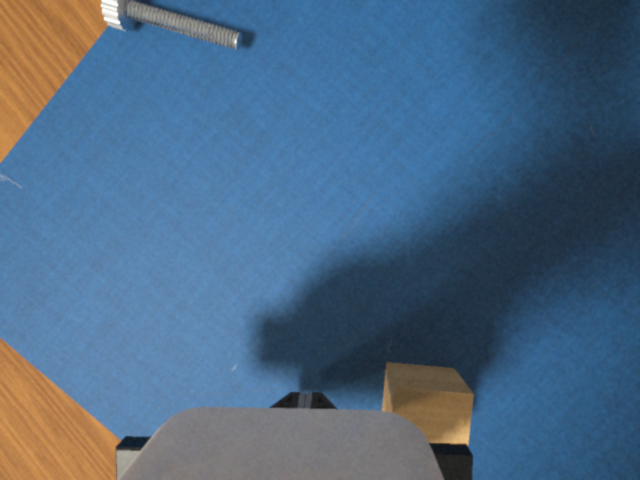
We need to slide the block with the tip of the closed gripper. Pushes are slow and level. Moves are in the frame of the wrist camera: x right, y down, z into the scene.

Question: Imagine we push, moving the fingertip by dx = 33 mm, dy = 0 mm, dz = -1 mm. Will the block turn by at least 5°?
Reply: No.

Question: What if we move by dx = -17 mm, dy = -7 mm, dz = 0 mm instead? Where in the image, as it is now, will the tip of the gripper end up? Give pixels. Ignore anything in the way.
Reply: (259, 379)

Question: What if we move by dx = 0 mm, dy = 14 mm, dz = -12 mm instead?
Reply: (305, 452)
